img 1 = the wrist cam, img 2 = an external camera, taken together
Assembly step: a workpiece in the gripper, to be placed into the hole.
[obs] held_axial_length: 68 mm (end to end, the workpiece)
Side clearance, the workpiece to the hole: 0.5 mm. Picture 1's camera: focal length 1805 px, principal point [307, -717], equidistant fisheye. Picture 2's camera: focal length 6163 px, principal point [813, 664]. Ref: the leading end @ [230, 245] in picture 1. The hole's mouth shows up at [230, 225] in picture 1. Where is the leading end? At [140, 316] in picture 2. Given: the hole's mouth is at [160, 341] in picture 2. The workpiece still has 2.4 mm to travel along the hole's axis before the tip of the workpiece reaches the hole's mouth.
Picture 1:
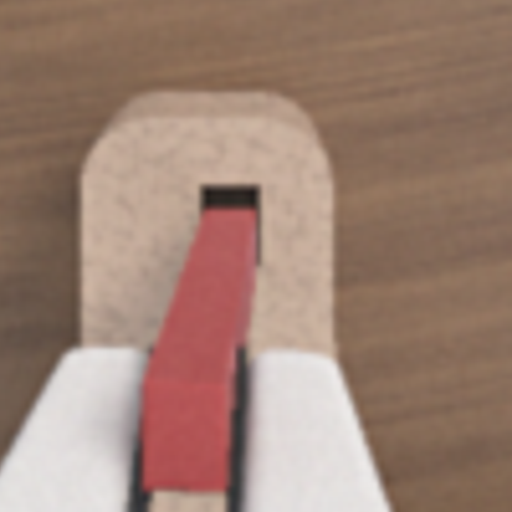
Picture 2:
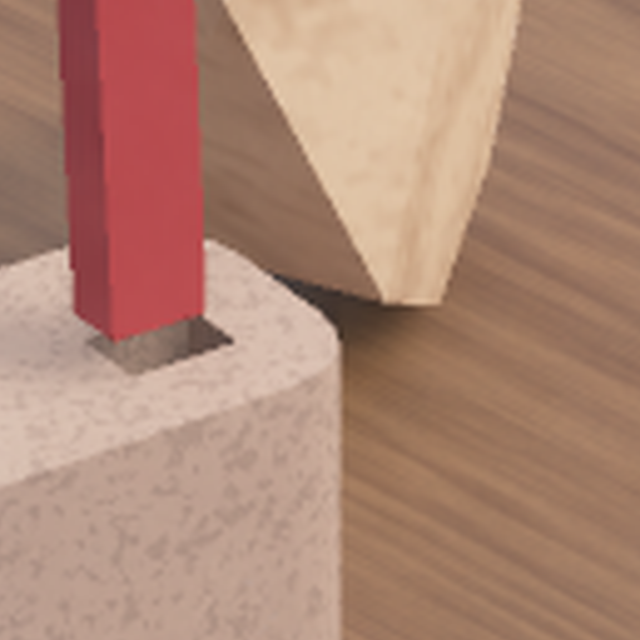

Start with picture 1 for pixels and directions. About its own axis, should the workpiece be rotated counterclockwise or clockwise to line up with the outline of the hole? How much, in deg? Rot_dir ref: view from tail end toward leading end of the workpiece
0 deg
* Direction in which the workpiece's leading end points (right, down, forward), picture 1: [0.00, 0.34, 0.94]
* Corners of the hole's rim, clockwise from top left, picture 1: [198, 185], [260, 185], [261, 266], [199, 266]
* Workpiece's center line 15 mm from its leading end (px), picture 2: [130, 110]
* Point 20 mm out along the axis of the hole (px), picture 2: [154, 72]
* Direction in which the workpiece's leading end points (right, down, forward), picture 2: [-0.01, 0.86, 0.51]
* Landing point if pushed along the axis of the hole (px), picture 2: [141, 347]
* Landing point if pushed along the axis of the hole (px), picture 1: [230, 240]
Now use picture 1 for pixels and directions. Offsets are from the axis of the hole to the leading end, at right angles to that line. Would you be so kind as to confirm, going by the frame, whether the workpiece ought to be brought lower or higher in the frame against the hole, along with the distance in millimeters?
Higher, 1.5 mm
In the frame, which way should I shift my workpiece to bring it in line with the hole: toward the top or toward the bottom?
top
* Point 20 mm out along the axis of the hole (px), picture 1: [229, 263]
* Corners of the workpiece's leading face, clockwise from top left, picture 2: [73, 317], [166, 287], [207, 314], [113, 345]
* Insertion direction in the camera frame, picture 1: [-0.04, 0.34, 0.94]
